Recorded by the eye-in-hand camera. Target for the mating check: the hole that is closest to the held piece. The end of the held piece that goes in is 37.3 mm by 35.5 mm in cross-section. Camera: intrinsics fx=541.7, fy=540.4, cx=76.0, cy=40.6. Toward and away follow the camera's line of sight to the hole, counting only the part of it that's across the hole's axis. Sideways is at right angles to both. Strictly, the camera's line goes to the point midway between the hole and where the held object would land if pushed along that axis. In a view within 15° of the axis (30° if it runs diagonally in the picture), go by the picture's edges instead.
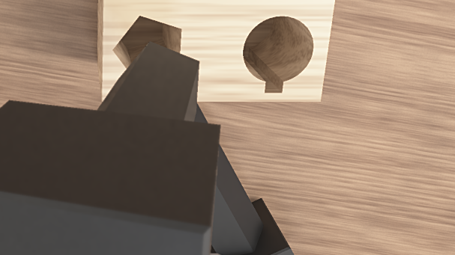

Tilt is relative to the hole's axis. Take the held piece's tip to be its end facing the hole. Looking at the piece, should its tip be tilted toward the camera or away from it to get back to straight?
toward
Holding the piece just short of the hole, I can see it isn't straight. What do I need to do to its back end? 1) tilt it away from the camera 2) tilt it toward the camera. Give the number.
1
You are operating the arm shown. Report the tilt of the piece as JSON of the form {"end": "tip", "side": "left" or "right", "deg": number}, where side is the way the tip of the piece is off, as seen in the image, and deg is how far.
{"end": "tip", "side": "right", "deg": 14}
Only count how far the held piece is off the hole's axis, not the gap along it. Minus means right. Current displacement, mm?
0.8 mm
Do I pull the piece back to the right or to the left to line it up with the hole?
right
